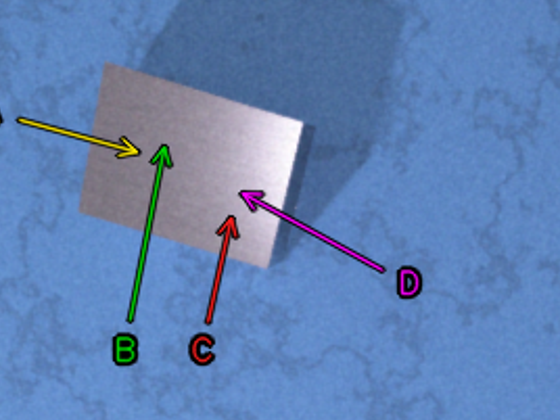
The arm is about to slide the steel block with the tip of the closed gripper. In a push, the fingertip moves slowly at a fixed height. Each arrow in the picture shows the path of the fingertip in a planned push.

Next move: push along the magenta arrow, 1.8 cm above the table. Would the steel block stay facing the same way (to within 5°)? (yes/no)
yes
